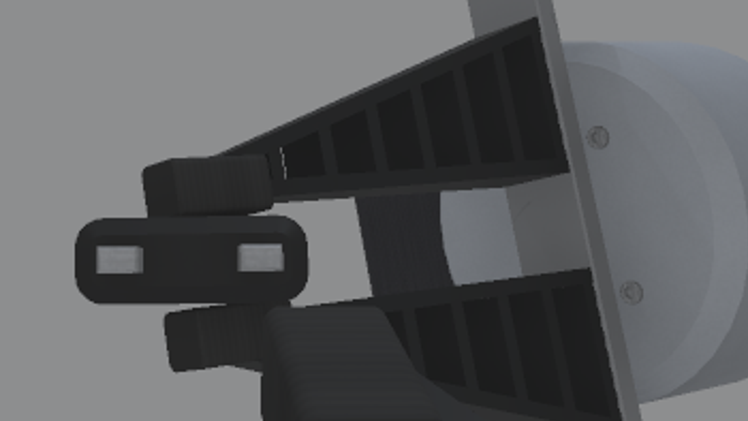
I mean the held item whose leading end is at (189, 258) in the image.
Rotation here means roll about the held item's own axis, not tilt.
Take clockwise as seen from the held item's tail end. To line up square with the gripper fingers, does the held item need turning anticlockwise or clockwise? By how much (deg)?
8° clockwise
